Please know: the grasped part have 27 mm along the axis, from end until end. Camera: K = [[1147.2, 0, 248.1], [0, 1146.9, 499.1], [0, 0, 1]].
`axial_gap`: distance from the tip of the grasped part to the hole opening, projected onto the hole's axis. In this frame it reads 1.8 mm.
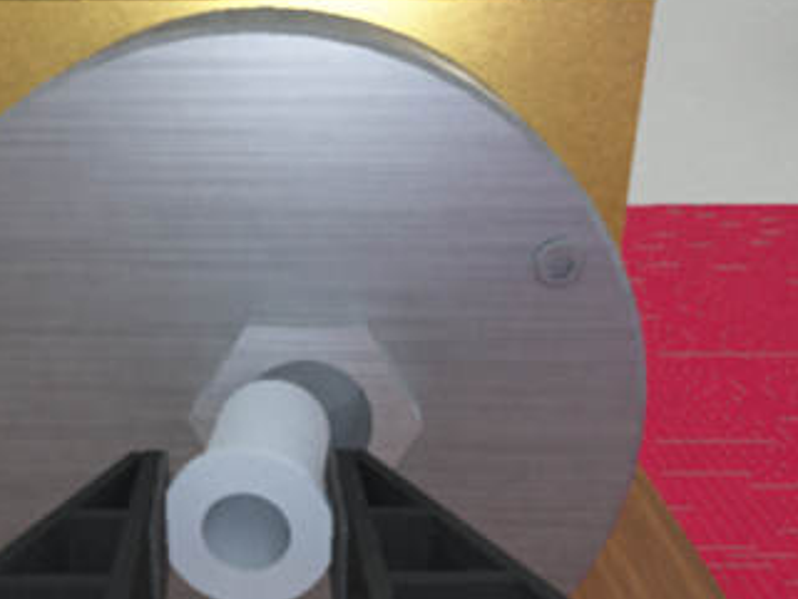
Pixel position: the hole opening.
x=305, y=424
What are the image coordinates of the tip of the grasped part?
x=273, y=431
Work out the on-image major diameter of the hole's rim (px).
136
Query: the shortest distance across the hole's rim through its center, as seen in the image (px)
124
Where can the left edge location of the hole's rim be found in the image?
x=237, y=419
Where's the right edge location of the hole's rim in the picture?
x=372, y=429
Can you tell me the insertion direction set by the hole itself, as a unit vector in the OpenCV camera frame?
[0.06, -0.45, 0.89]
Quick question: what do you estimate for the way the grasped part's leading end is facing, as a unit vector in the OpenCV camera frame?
[0.14, -0.48, 0.86]
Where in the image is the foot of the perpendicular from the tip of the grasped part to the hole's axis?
x=304, y=429
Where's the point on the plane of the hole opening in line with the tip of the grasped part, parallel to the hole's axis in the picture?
x=274, y=426
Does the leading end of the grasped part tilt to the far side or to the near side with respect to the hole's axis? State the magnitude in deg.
2° to the near side
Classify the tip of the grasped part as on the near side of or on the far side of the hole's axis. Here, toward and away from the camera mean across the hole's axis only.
far side
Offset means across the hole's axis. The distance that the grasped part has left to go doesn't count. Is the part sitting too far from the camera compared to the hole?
Yes
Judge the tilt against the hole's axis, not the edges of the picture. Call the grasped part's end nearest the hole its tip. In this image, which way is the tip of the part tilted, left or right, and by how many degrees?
Right, 4 degrees
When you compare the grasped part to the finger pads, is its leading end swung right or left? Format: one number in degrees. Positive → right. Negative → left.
8
